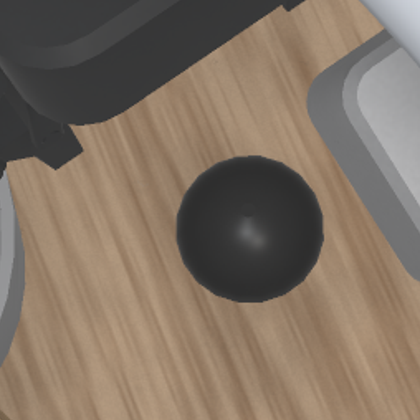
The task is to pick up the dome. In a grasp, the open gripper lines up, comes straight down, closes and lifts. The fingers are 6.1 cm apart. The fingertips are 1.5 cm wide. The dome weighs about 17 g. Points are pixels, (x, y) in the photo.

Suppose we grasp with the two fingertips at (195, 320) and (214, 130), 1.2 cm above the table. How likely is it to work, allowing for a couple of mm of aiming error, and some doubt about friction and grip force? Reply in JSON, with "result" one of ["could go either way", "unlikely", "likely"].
{"result": "could go either way"}
